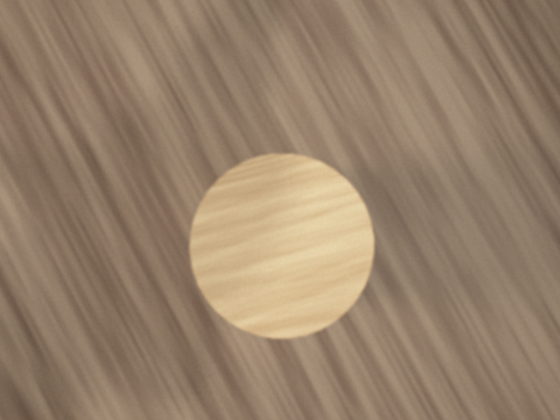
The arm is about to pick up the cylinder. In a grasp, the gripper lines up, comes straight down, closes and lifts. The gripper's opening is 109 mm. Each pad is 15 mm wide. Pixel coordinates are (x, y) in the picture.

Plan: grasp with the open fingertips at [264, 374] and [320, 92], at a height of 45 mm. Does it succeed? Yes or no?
Yes
